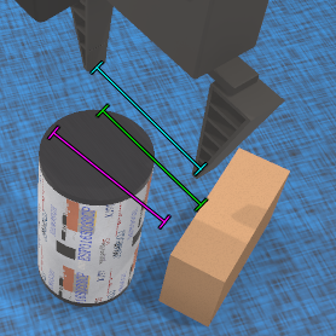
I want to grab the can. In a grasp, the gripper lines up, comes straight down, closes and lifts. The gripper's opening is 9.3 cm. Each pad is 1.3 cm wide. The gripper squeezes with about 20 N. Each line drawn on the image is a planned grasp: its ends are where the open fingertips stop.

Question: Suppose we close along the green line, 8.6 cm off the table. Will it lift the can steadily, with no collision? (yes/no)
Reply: no
